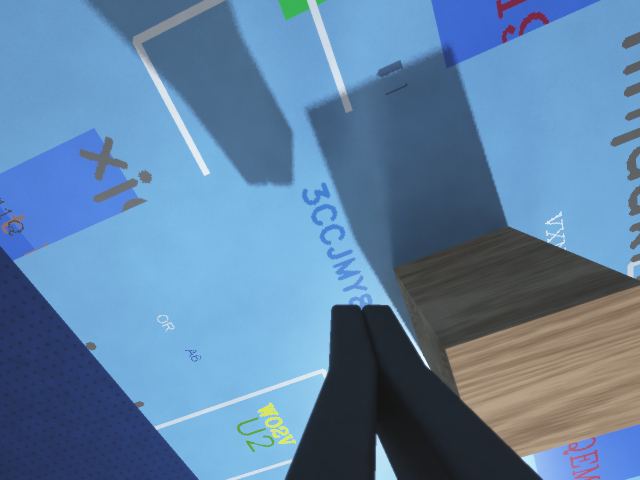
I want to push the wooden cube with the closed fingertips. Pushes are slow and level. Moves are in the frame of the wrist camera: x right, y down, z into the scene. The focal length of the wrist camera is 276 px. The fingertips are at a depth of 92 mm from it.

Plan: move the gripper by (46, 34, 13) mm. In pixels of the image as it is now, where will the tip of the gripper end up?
(476, 411)

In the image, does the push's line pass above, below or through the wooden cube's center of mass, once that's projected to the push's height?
Below it

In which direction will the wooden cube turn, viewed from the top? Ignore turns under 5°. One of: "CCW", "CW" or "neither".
CCW

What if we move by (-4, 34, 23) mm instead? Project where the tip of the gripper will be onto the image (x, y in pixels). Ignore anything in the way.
(342, 397)
